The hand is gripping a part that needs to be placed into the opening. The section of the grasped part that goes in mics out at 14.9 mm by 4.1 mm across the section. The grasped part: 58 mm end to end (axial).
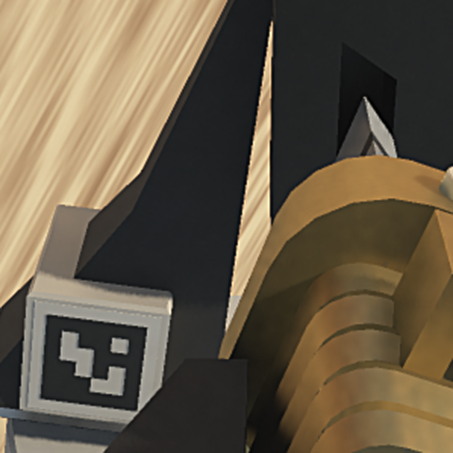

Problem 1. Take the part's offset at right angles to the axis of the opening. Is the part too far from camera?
No

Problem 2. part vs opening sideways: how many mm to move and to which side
1.9 mm, right

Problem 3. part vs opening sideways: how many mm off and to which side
1.9 mm, left

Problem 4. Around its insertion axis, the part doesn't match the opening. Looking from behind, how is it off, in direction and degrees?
Clockwise by 20°

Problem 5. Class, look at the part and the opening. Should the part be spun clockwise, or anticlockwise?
anticlockwise
